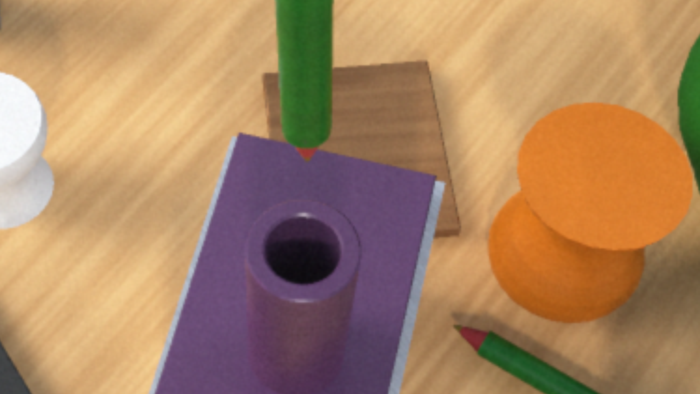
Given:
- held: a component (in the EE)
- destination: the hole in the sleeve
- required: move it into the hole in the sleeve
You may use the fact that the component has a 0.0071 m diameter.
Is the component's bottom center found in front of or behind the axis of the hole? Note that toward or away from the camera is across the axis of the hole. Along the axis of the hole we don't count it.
Behind
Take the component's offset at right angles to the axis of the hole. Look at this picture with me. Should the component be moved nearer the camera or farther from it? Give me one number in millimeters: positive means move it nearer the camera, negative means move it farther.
+1.3 mm
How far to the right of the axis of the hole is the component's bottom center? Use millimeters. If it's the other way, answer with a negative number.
-0.3
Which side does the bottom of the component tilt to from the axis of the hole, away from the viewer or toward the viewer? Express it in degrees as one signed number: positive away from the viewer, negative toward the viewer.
0
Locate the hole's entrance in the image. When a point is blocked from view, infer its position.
(303, 248)
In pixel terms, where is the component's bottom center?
(307, 159)
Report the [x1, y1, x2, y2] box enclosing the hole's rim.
[265, 215, 341, 282]
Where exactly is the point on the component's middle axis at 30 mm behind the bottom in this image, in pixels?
(304, 32)
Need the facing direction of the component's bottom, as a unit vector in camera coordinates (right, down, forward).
[0.09, 0.49, 0.87]
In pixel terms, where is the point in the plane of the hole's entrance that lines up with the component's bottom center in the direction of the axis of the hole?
(301, 241)
